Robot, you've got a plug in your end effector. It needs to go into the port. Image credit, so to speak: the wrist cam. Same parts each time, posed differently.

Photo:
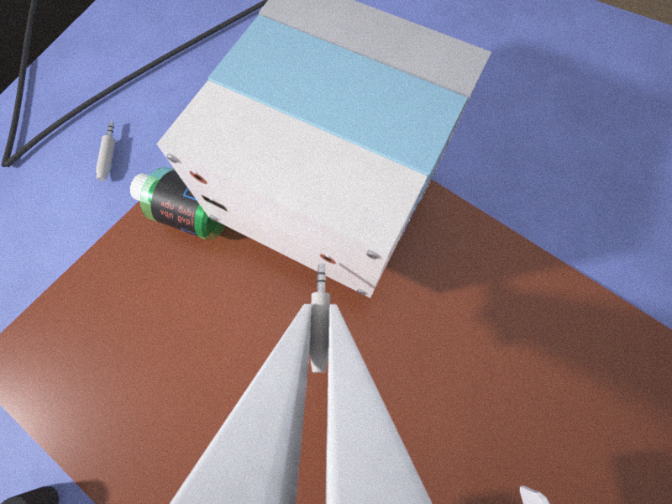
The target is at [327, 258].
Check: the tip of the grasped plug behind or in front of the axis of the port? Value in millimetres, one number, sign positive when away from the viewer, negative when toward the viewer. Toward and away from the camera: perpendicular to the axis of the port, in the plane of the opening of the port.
-6.2
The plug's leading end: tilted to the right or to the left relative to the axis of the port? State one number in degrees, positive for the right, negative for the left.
-26
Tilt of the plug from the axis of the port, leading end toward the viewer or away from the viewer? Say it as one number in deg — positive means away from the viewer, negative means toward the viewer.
7
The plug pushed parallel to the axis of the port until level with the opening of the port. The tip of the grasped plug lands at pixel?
[327, 254]

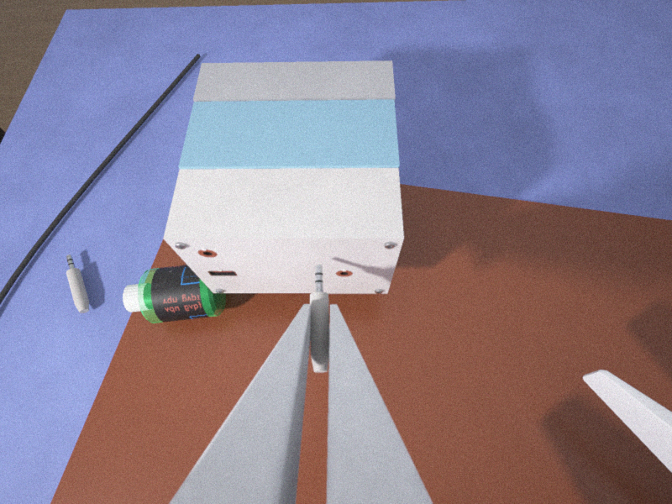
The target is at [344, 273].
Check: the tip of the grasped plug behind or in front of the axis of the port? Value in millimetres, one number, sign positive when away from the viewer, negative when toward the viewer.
-23.6
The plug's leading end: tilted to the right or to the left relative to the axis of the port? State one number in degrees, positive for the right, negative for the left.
-3
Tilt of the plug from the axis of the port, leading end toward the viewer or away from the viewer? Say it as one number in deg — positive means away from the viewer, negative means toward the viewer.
-1
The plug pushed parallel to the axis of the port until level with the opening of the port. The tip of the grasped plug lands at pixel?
[319, 253]

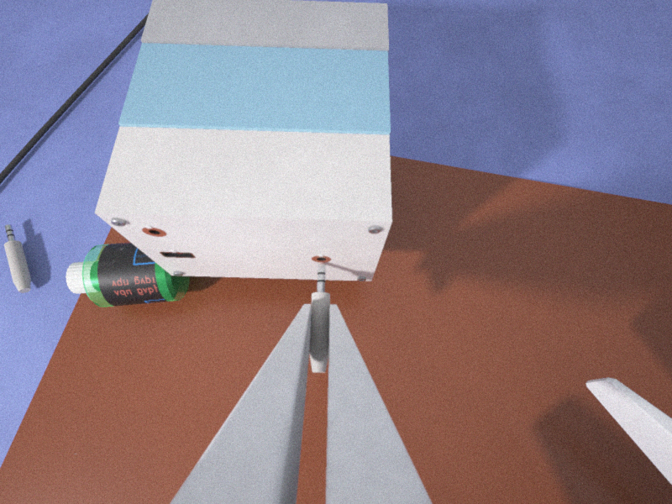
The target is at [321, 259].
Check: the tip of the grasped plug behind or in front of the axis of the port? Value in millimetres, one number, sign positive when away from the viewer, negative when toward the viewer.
3.7
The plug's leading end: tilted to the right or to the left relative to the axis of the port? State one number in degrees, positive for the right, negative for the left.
-1
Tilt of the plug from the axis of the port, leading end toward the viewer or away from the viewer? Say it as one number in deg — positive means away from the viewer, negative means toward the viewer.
0
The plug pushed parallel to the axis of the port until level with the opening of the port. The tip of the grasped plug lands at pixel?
[321, 261]

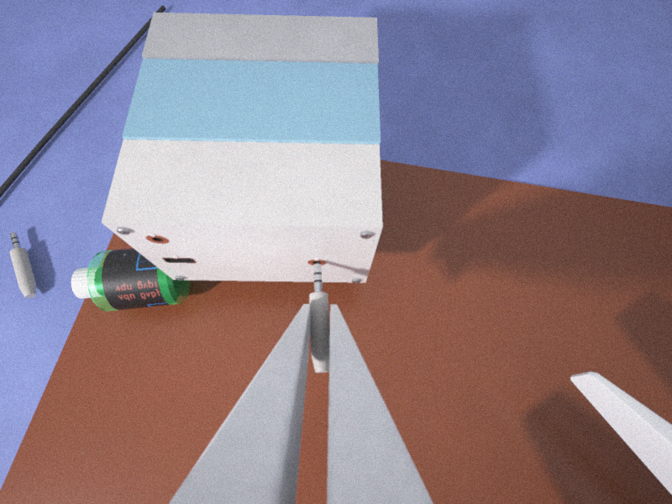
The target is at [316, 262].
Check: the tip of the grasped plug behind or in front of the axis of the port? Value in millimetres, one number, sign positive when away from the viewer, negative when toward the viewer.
-4.2
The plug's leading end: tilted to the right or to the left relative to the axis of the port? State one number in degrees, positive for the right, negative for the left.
-4
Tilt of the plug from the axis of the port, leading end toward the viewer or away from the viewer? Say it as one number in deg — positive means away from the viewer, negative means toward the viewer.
0
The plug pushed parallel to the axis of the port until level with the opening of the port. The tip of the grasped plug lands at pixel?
[317, 259]

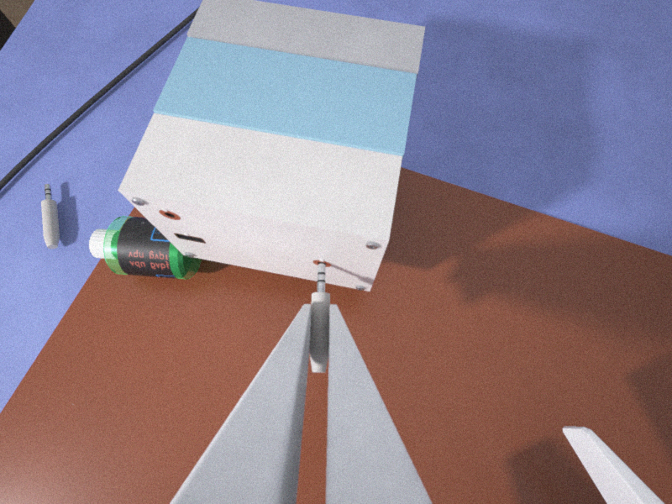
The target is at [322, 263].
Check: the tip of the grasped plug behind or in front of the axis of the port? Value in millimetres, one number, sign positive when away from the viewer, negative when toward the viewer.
-3.4
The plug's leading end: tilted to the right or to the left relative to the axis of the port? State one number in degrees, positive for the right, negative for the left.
-10
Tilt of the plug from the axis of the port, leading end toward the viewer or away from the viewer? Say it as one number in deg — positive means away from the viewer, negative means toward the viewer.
2
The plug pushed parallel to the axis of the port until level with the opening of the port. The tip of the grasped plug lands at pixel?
[322, 261]

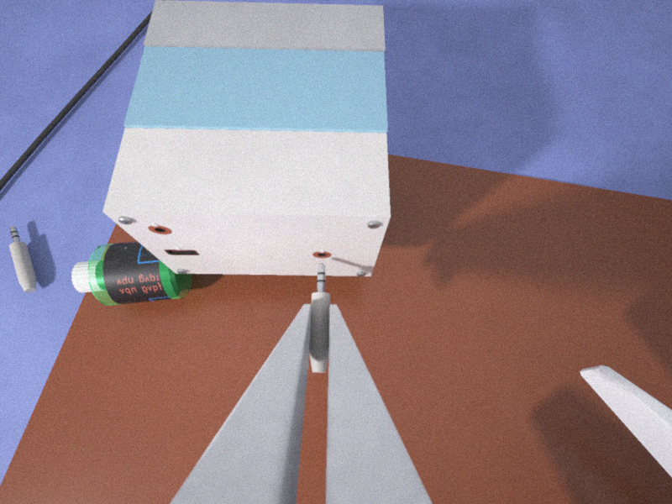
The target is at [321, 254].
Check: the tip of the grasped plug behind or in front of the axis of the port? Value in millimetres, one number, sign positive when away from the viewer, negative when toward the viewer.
0.0
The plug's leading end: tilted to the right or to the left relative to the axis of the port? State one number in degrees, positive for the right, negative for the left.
0
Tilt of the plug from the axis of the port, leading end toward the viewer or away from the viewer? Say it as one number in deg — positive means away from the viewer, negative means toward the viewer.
0
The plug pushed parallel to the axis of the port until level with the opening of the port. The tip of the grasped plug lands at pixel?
[321, 254]

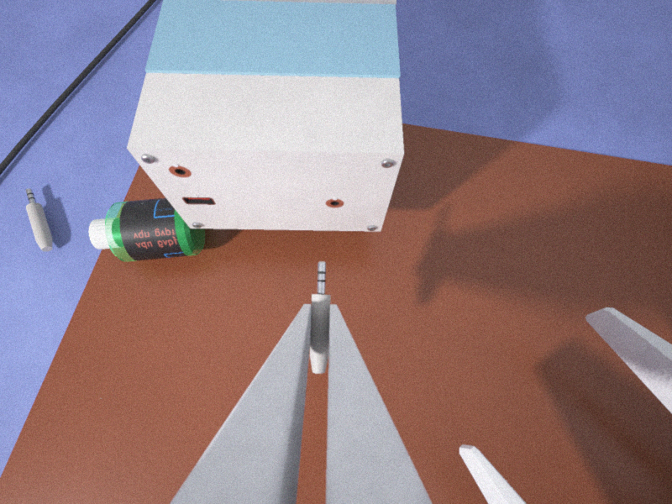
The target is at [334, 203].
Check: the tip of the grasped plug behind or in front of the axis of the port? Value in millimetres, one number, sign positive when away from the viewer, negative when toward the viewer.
-2.3
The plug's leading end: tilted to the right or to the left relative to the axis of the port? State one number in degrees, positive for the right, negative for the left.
1
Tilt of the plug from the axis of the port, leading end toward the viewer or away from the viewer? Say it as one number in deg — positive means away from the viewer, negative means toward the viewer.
-16
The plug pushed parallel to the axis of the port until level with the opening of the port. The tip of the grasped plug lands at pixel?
[323, 200]

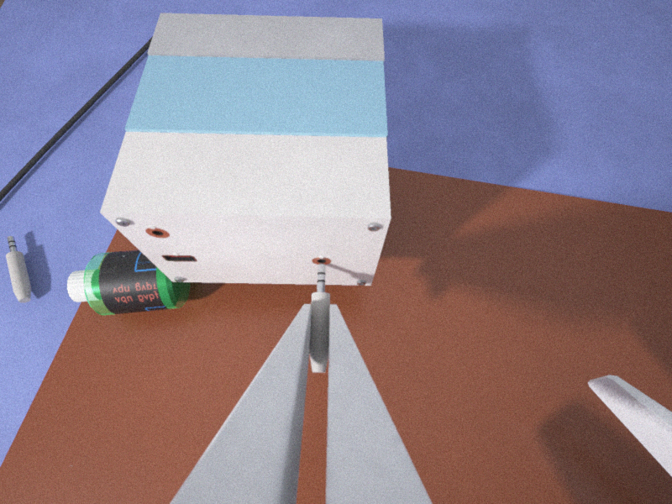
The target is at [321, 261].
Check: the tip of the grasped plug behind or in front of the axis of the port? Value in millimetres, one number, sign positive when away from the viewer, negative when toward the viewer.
1.3
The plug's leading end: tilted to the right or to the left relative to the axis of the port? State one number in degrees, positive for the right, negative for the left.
0
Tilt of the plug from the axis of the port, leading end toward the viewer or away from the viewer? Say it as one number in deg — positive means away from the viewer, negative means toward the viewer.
-3
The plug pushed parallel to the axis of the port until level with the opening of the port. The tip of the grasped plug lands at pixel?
[321, 262]
